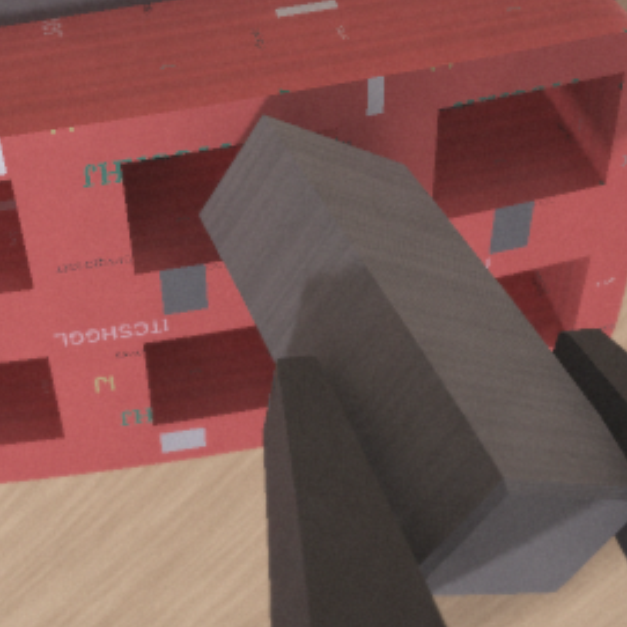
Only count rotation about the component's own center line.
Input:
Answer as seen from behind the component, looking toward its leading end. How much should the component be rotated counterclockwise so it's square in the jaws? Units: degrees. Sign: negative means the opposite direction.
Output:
25

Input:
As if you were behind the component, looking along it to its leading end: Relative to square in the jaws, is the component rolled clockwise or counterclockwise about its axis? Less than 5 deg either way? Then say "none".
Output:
Clockwise

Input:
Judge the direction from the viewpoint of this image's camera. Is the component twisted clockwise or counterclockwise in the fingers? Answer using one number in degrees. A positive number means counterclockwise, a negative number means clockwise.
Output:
-25

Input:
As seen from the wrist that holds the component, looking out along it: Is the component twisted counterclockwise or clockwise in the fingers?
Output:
Clockwise
